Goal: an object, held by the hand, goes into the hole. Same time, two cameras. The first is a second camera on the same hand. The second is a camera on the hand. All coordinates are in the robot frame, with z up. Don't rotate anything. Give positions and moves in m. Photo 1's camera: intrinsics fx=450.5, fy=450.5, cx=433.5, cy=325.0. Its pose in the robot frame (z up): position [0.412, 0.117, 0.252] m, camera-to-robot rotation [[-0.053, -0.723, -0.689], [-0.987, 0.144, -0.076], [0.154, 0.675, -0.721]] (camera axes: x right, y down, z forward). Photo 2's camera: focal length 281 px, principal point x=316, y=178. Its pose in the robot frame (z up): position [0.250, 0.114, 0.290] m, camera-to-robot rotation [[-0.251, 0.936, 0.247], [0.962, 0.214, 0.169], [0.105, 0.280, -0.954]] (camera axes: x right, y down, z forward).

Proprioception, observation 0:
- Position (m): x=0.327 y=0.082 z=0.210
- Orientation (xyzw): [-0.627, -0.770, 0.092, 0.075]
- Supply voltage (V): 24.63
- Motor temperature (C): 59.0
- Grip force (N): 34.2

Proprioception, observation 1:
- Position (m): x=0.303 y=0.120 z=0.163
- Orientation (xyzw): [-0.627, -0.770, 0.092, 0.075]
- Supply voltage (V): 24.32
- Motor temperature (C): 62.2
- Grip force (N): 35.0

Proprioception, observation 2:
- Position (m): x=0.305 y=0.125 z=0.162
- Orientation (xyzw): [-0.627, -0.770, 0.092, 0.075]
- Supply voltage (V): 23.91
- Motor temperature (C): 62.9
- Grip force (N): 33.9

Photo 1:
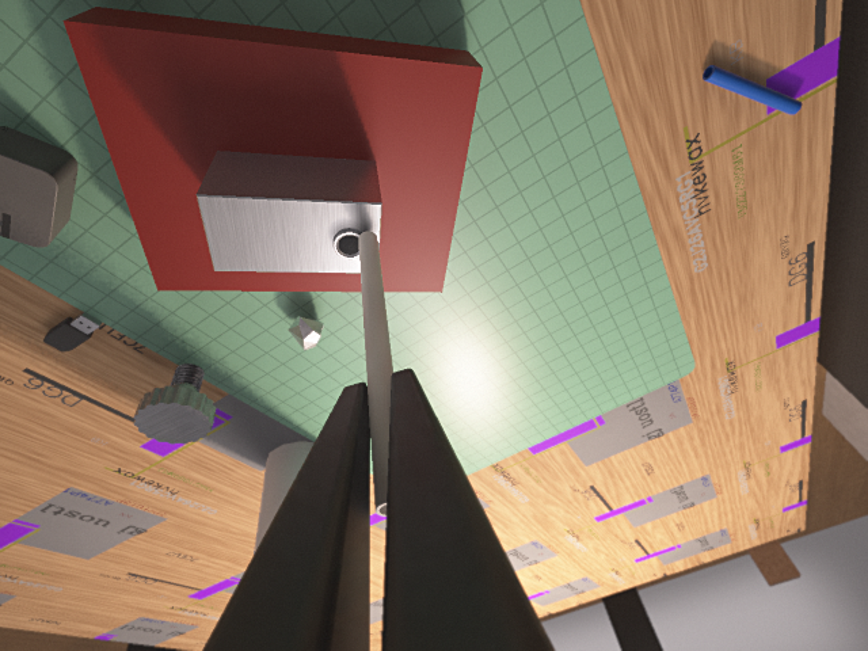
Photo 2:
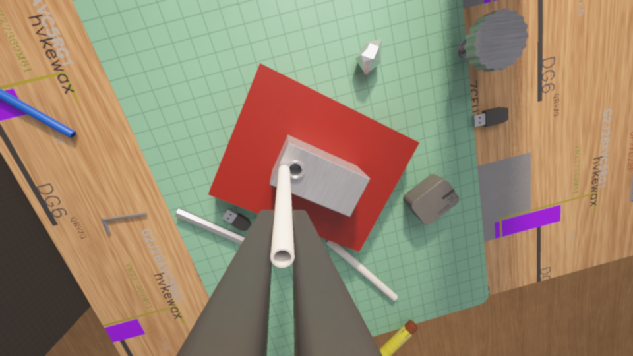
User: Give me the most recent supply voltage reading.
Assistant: 23.91 V
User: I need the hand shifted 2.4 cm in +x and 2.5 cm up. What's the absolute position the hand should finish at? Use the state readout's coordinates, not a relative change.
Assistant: x=0.329 y=0.125 z=0.187
